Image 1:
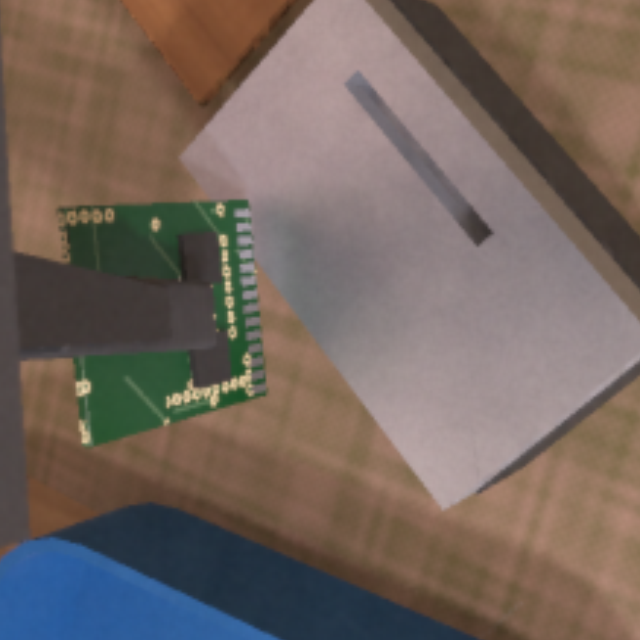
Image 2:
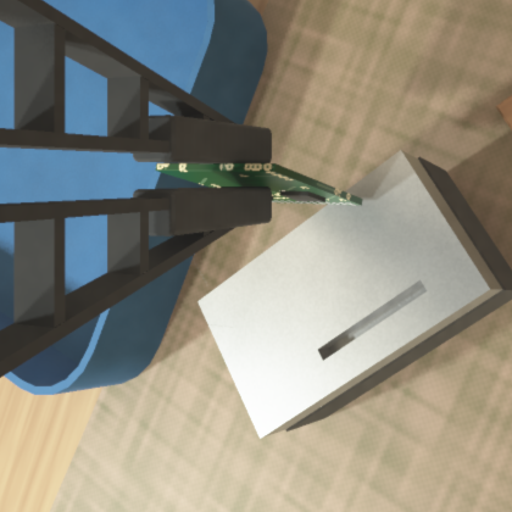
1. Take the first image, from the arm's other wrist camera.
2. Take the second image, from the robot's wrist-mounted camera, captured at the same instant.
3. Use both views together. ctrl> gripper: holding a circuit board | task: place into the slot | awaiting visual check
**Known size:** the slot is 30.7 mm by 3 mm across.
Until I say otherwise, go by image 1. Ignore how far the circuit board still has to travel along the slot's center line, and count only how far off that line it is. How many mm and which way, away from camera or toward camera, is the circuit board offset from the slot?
26.1 mm away from the camera.
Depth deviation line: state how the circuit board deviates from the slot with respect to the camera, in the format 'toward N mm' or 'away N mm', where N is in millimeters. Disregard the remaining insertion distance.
away 26.1 mm
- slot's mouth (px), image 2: [370, 321]
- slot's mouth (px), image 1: [416, 156]
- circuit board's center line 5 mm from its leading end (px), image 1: [235, 301]
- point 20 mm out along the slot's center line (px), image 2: [331, 324]
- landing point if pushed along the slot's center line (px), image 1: [260, 297]
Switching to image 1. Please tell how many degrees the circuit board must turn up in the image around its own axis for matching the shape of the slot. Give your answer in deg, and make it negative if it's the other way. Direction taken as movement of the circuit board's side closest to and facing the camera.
+37
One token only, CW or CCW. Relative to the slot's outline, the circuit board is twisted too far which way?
CW
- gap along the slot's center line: 1.6 mm
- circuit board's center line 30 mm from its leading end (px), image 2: [237, 175]
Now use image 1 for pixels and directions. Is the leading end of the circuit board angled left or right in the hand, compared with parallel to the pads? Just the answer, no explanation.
right
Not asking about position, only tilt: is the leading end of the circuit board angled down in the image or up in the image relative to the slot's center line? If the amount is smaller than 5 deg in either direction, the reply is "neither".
neither
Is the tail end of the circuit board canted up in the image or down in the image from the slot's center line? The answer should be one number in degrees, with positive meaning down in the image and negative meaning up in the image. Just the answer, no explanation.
+2
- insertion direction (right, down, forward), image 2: [0.43, 0.15, 0.89]
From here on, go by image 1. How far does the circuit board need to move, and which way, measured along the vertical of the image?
19.7 mm toward the top
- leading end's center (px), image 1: [254, 298]
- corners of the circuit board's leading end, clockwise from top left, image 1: [240, 200], [249, 199], [268, 394], [259, 394]
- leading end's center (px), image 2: [308, 200]
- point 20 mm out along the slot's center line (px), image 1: [350, 149]
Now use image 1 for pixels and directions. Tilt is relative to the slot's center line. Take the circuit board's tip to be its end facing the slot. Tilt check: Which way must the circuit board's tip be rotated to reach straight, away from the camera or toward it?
The tip must be rotated 3° away from the camera.
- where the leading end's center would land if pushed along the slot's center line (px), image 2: [312, 201]
